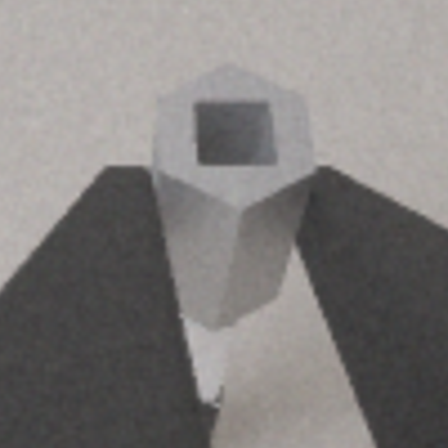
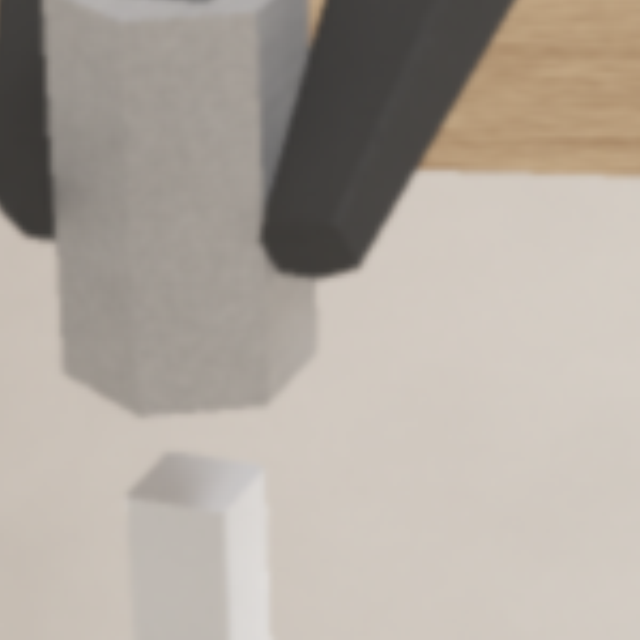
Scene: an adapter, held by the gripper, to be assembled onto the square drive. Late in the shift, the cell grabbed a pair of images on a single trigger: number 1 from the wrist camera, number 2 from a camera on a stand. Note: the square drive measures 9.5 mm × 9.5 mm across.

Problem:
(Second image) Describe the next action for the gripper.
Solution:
It's lined up and straight, so guide it straight on.
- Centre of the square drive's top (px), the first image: (204, 298)
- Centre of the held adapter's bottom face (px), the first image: (210, 265)
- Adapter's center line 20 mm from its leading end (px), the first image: (222, 197)
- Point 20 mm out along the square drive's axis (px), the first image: (215, 237)
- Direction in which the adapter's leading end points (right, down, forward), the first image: [0.00, 0.59, 0.81]
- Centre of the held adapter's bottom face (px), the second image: (191, 365)
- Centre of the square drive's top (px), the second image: (195, 481)
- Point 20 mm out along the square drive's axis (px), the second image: (187, 272)
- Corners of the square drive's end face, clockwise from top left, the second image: (168, 450), (266, 465), (224, 513), (123, 496)
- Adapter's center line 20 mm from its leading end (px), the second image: (182, 151)
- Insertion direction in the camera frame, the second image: [0.01, 0.93, 0.37]
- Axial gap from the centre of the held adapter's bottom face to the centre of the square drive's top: 11.2 mm
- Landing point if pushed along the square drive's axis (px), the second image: (195, 481)
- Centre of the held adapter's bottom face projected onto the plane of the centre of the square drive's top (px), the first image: (204, 298)

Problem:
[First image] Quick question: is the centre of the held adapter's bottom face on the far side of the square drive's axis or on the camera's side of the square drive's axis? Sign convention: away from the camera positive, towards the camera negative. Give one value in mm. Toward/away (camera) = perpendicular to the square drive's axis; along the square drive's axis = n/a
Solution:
0.0
